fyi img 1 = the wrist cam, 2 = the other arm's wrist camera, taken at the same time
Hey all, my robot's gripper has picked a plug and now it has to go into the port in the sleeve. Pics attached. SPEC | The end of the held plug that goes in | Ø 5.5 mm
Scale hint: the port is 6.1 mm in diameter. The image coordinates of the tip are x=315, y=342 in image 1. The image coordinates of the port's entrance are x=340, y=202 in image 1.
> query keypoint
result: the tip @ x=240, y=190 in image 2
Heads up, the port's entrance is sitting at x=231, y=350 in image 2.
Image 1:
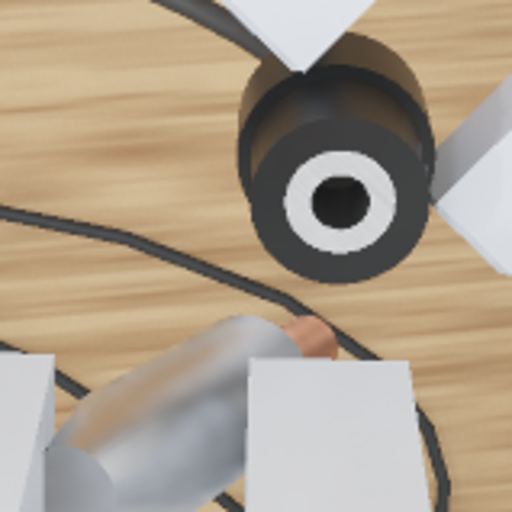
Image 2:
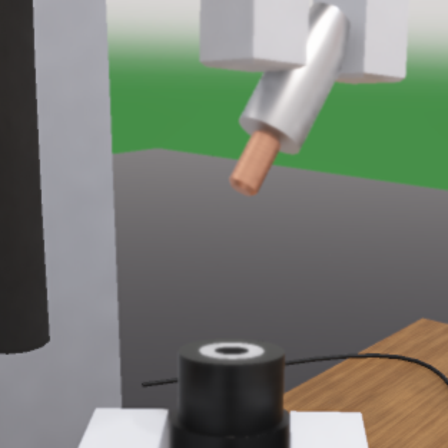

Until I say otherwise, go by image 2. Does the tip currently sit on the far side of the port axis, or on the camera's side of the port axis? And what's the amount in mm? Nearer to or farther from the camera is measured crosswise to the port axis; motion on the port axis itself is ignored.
3.5 mm to the far side

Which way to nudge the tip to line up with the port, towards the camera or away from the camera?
towards

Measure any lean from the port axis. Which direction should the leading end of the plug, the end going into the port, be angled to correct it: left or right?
right

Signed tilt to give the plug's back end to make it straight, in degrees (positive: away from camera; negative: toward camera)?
-18°

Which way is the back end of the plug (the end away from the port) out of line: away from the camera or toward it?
Away from the camera
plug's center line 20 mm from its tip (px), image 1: x=194, y=419
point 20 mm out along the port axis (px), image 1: x=348, y=286
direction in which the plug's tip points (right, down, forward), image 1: [0.46, -0.19, 0.87]
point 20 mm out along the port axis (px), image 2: x=233, y=236
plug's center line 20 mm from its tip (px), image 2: x=291, y=92
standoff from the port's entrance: 27.7 mm
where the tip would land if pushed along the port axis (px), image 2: x=238, y=346
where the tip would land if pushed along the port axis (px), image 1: x=308, y=217

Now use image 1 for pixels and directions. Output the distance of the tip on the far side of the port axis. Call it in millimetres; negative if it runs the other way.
+1.5

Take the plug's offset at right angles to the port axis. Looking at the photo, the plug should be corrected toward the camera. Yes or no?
Yes
